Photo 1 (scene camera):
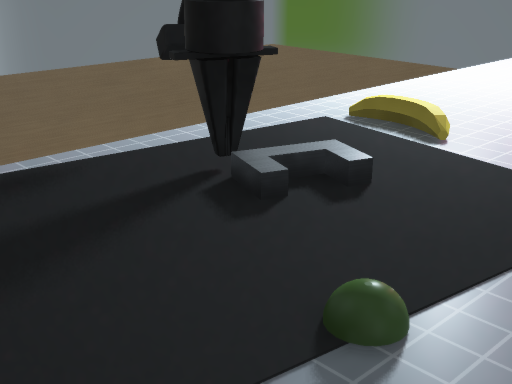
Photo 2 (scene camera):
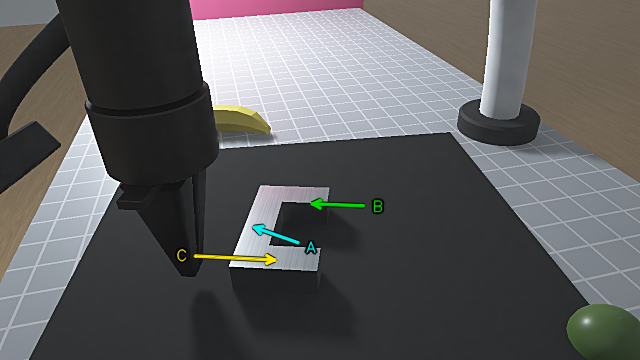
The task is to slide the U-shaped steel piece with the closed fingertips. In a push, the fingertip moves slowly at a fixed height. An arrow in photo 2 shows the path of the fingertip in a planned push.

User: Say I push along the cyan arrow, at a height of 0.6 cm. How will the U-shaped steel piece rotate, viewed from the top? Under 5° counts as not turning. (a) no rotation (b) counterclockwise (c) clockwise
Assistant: a
